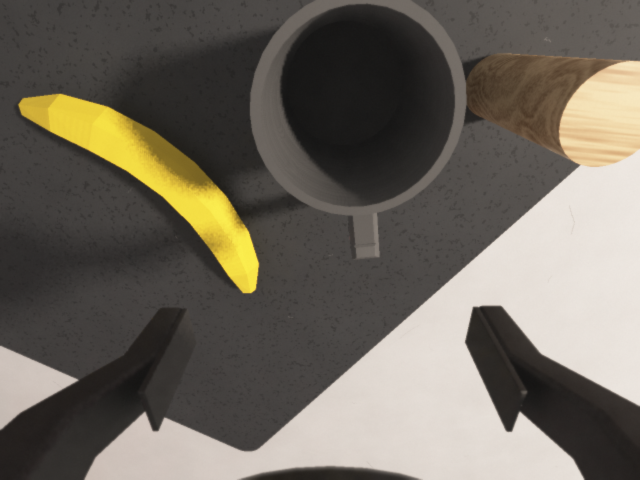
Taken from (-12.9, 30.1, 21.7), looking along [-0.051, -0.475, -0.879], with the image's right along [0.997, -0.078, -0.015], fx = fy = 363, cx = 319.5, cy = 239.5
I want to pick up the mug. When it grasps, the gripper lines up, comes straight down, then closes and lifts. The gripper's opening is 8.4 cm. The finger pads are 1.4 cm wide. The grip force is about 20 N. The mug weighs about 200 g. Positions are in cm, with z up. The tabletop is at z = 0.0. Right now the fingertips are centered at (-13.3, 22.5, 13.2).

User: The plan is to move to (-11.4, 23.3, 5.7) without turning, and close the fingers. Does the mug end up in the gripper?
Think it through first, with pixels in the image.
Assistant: Open fingertips: (279, 204) and (456, 202)
Their height above the table: 5.7 cm
Way in: clear.
The fingers overlap it by 2.6 cm from their tips.
Width at the pads: 1.4 cm
Once gripped, the pads press on it head-on.
Weight: about 200 g
Center of mass: (349, 111), 4.2 cm horizontally from the middle of where it's gripped
The pads can hold that.
Answer: Yes.
